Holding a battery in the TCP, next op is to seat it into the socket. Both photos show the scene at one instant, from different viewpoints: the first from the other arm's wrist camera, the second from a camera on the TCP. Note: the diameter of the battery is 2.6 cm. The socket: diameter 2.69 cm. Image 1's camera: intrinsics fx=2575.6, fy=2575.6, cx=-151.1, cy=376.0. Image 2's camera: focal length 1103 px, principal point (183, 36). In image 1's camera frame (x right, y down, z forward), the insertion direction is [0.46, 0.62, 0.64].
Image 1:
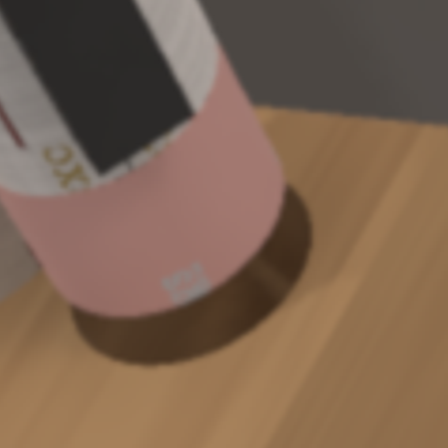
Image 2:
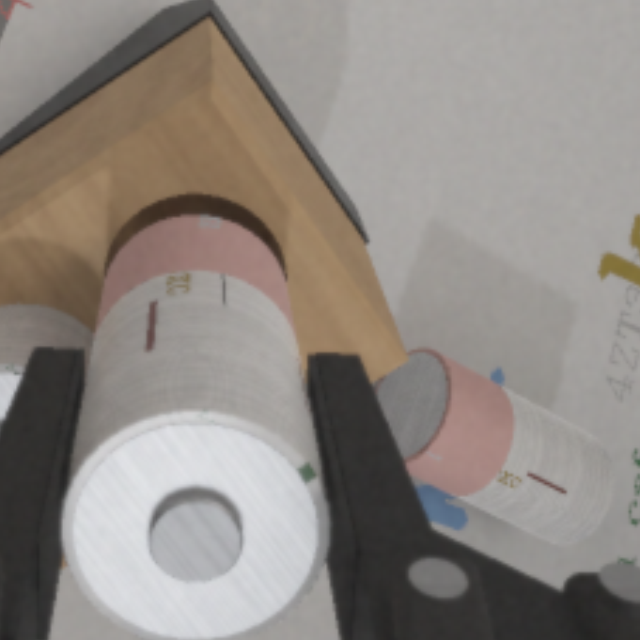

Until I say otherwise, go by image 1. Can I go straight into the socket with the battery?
Yes. It's lined up and straight, so guide it straight in.
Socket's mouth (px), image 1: (188, 264)
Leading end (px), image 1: (164, 220)
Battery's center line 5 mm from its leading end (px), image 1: (145, 187)
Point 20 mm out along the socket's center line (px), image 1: (113, 134)
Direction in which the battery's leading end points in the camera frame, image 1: [0.46, 0.62, 0.64]
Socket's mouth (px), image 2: (195, 280)
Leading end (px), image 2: (195, 301)
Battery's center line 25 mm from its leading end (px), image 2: (195, 395)
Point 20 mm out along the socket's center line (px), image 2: (195, 347)
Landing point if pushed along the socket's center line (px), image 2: (195, 280)
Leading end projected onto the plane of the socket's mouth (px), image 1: (189, 264)
